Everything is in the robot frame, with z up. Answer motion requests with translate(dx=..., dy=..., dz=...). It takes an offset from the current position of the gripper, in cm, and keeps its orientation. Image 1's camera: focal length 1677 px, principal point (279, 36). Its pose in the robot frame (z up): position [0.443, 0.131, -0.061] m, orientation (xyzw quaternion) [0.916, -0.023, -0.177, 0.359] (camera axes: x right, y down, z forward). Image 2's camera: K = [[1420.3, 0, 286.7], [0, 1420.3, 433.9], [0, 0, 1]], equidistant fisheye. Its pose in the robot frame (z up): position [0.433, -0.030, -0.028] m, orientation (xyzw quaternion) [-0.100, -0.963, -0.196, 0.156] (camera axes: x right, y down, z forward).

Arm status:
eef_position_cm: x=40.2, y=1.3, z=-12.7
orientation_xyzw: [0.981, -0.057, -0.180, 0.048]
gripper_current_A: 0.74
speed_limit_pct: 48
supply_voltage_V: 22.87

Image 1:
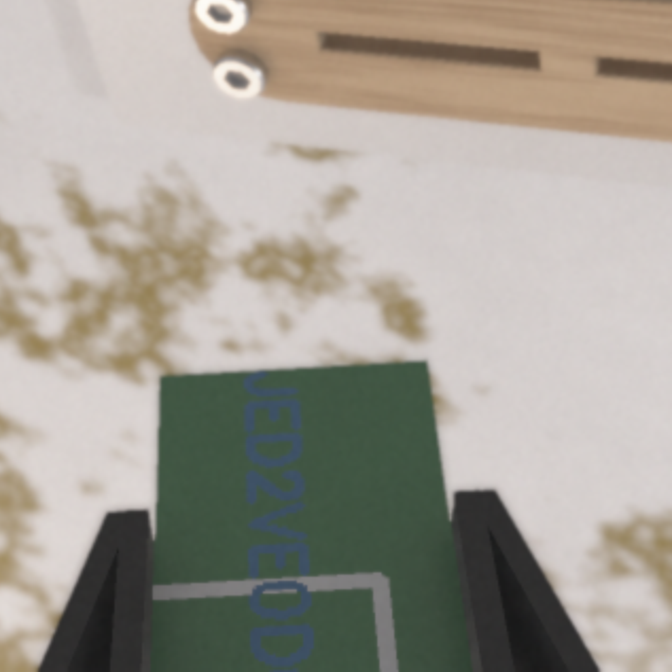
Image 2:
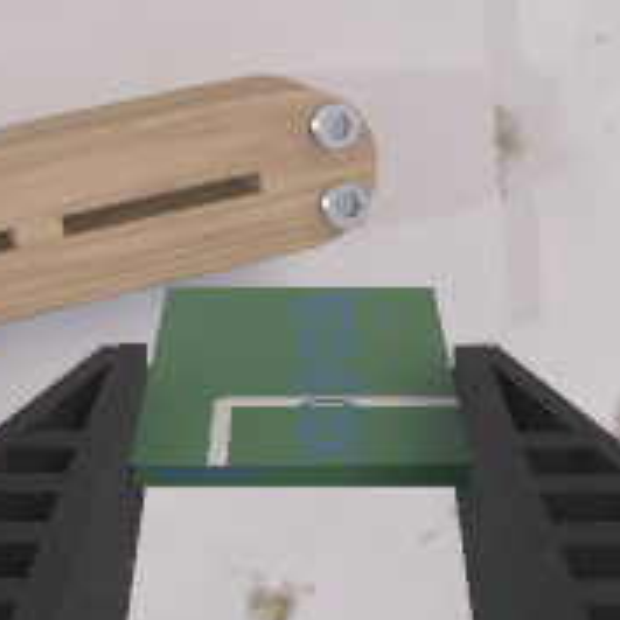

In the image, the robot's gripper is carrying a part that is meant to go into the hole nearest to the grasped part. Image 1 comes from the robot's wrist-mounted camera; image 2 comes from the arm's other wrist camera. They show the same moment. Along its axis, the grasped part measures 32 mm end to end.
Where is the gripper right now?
x=40.2, y=1.3, z=-12.7

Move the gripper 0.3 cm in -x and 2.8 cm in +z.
translate(dx=-0.3, dy=0.0, dz=2.8)

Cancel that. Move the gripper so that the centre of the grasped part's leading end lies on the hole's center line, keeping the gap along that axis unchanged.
translate(dx=0.1, dy=0.0, dz=0.0)
